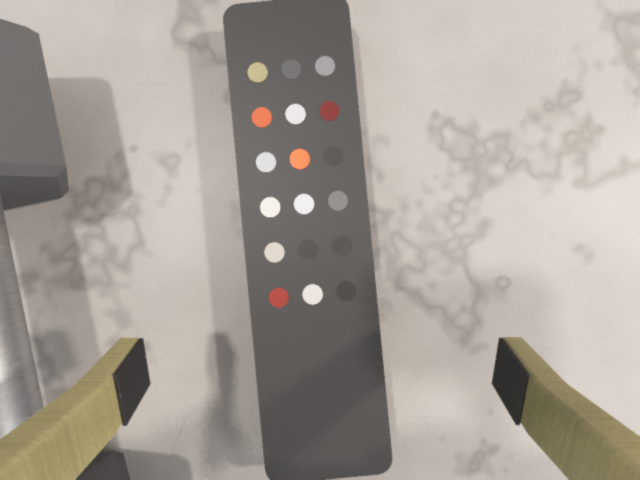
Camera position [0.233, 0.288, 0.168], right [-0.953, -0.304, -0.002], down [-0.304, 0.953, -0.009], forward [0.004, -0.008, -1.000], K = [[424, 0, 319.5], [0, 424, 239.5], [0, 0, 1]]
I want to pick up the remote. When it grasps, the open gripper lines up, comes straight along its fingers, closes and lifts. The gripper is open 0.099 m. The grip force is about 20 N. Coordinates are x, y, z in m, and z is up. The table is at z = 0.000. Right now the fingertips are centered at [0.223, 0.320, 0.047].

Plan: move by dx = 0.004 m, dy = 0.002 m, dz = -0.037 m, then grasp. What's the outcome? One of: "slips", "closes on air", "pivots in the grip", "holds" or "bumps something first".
holds
